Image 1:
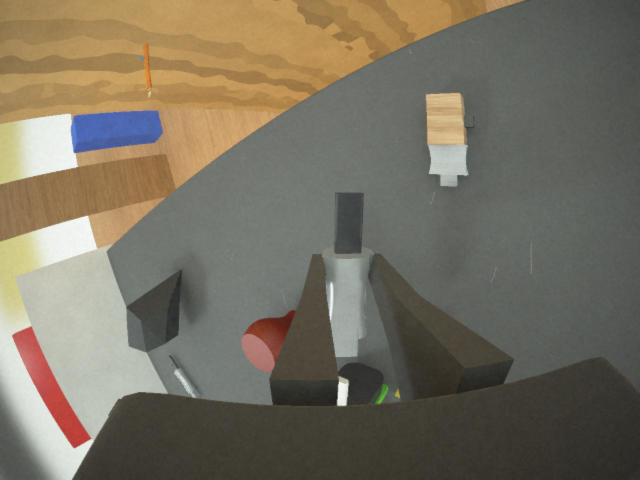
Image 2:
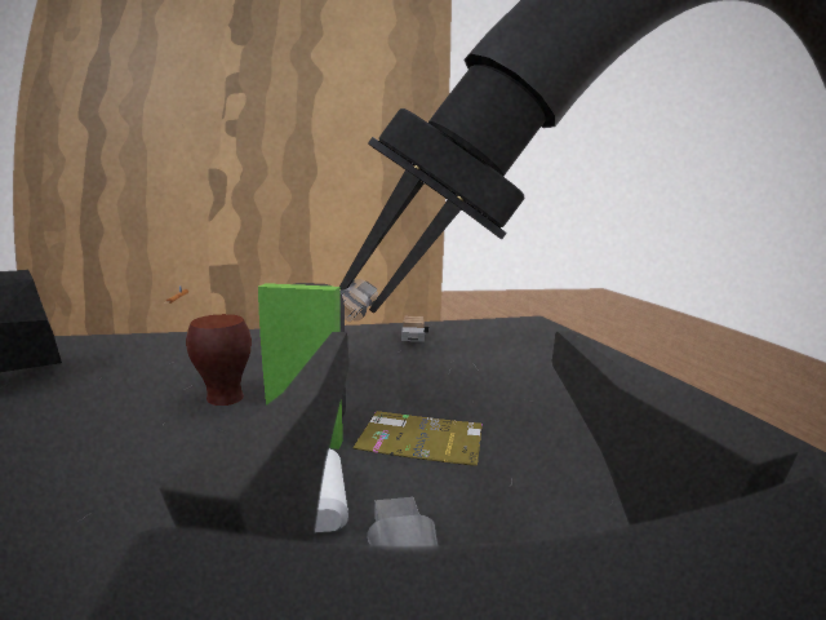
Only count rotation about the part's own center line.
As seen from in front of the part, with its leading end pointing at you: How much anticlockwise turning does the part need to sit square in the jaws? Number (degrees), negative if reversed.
0.0
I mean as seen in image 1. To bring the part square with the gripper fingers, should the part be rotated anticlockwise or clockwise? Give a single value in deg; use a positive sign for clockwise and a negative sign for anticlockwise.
0.0
